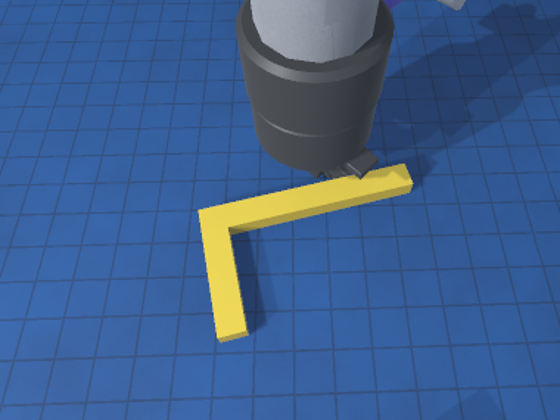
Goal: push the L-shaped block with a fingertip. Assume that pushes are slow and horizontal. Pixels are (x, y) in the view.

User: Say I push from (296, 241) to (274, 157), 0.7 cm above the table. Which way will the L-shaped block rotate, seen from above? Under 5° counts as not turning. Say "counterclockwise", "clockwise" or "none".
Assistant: counterclockwise
